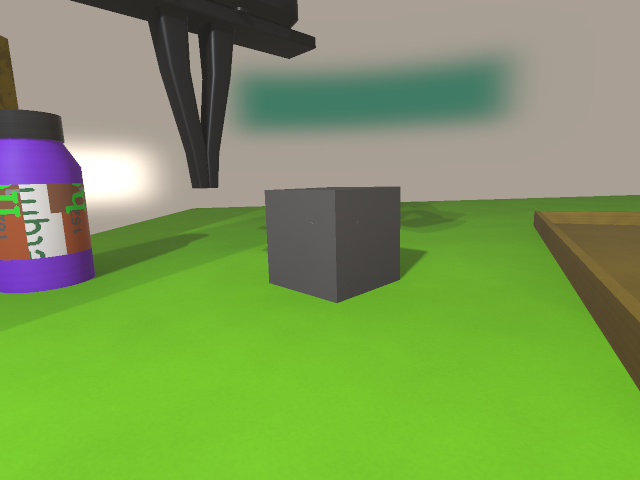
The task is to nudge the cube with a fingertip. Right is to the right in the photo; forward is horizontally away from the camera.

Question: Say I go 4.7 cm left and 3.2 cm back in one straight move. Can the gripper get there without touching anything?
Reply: Yes
